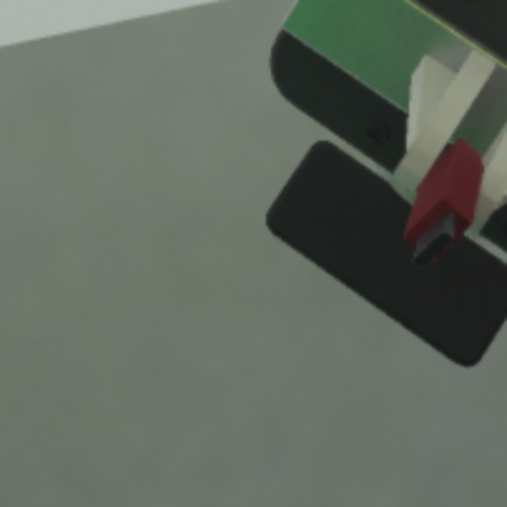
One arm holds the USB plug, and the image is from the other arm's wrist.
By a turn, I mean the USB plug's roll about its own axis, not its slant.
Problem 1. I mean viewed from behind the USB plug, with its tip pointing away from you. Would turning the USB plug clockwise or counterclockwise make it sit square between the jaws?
Clockwise
